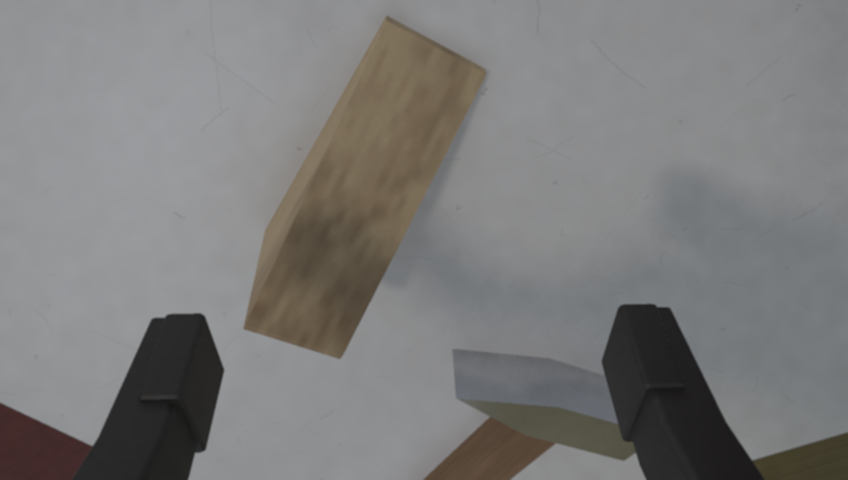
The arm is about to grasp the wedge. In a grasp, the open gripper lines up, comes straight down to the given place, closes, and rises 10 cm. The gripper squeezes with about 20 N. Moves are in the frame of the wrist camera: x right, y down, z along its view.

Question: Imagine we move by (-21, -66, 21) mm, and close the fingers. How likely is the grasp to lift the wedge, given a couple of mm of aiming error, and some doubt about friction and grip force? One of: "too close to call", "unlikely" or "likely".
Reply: unlikely

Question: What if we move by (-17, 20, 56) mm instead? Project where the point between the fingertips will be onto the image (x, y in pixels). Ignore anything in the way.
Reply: (358, 379)

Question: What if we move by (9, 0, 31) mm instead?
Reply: (451, 321)

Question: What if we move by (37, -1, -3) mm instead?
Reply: (594, 337)

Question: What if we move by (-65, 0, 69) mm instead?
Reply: (207, 304)
